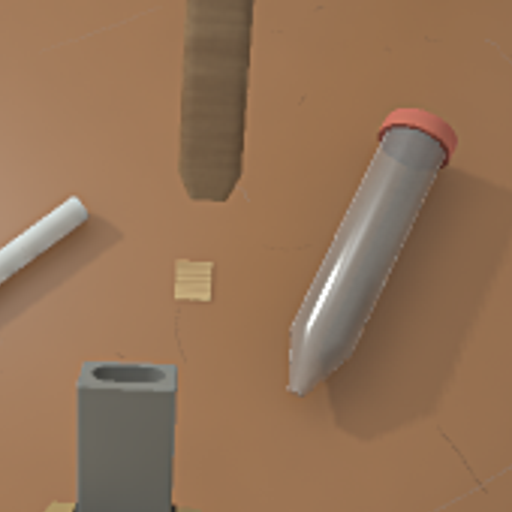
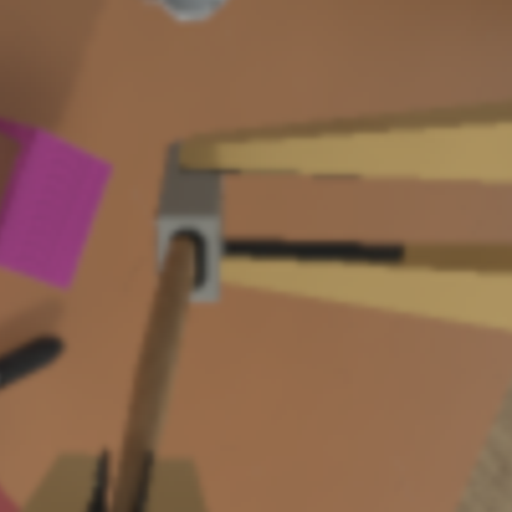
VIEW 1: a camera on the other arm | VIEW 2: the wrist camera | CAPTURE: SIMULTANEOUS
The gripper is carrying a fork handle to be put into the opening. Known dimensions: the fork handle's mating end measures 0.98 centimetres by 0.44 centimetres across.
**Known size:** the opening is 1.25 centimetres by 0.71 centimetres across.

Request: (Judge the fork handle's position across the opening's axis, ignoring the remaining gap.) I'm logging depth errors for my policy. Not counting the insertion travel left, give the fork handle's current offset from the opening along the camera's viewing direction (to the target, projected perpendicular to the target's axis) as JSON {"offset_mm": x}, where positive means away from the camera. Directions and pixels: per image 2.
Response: {"offset_mm": -11.7}
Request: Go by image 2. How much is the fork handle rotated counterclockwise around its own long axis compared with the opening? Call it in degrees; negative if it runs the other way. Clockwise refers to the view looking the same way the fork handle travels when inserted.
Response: -5
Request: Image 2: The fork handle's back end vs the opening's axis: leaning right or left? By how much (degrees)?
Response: left, 2°
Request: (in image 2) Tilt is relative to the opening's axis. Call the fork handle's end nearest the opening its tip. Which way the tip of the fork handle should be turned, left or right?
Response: It should be turned to the left.
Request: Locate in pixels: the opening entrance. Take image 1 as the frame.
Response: [128, 374]
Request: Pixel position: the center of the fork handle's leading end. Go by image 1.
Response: [208, 199]
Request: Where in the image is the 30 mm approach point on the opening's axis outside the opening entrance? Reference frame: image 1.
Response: [132, 195]
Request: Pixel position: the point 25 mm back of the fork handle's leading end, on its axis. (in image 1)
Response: [218, 22]
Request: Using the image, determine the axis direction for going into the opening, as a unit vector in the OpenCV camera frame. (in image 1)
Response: [-0.04, 0.91, 0.40]
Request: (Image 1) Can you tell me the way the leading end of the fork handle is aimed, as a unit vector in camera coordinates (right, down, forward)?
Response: [-0.05, 0.93, 0.37]
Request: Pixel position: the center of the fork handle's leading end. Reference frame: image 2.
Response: [181, 257]
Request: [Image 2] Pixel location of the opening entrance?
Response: [187, 259]
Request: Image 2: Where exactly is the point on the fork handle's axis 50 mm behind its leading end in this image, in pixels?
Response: [150, 401]
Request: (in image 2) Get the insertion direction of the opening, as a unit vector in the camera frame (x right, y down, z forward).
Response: [0.02, -0.35, 0.94]
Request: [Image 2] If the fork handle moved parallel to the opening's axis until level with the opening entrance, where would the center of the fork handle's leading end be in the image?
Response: [187, 197]
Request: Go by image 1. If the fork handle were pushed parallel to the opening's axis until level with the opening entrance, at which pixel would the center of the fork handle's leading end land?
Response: [197, 378]
